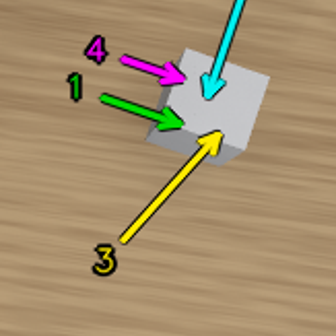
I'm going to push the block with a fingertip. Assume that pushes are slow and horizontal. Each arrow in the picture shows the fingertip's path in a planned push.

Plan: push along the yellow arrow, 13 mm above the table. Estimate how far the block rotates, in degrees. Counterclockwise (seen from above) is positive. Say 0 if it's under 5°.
29
